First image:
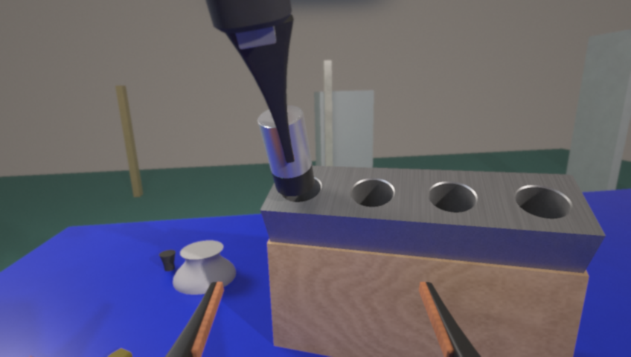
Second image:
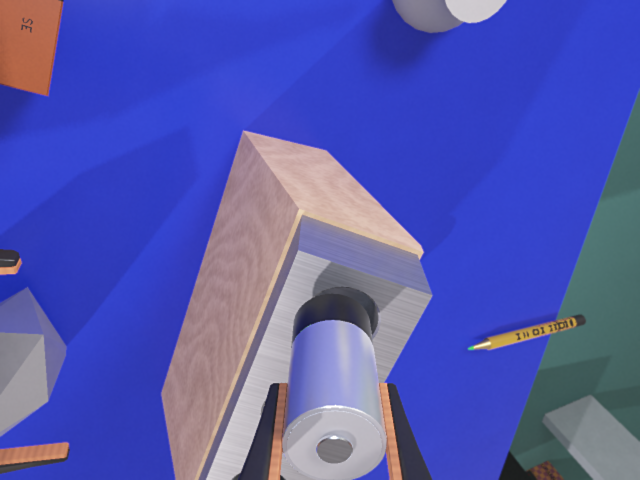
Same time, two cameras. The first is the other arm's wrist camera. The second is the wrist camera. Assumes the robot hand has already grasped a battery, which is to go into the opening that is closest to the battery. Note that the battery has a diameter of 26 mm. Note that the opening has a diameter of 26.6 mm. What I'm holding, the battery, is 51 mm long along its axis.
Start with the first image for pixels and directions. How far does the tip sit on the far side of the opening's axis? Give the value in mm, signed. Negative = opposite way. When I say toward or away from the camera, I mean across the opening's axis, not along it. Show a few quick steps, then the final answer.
The first image: tip at (295, 183), opening at (301, 188)
The second image: tip at (331, 325), opening at (341, 320)
Let g be the gap along the axis, d the offset away from the first image's camera, and s the offset to the right in the first image
s ≈ -3.3 mm
In the first image it looks 3.5 mm out along the axis: 0.78 g + 0.63 d + 0.01 s = 3.5
In the second image it looks -3.3 mm across the axis (right is positive): 1.0 d - 0.01 s = -3.3
Solving: g = 7.2 mm, d = -3.3 mm
Answer: -3.3
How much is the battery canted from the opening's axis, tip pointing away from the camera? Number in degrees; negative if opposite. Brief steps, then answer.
Tip at (295, 183)
10 mm back along its center line: (292, 171)
If it were straight, that would be at (292, 171)
The difference has a component of 0.0 px away from the camera
At about 0.92 px/mm, that's 0.0 / 0.92 = 0.0 mm
Its rear end leans asin(0.0 / 10) = 0° that way
Answer: 0
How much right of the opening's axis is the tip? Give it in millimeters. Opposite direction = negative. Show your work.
Tip at (295, 183), opening at (301, 188)
Gap along the axis ≈ 7.3 mm
Pushed straight in, it lands at (297, 192)
Its miss has a component of 4.9 px left
Scale that way ≈ 1.49 px/mm
Offset = 4.9 / 1.49 = 3.3 mm
Answer: -3.3
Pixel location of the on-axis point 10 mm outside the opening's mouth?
(298, 176)
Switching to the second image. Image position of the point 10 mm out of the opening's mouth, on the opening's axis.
(342, 338)
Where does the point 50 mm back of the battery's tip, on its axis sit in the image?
(334, 446)
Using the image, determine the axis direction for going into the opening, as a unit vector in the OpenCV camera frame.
[0.00, -0.42, 0.91]
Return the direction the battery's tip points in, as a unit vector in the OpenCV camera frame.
[0.00, -0.42, 0.91]
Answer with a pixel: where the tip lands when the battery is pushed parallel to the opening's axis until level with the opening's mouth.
(331, 313)
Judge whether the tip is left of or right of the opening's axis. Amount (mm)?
Left, 3.4 mm
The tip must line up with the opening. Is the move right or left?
Right
